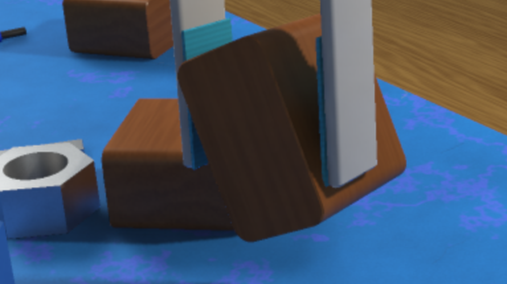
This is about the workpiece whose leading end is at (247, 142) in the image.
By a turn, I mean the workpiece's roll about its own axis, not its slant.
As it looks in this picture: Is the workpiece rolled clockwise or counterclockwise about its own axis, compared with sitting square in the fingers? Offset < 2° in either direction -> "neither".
counterclockwise
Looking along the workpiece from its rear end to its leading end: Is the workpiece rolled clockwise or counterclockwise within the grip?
clockwise
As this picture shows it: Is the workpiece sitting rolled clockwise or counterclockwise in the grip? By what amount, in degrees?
counterclockwise, 21°
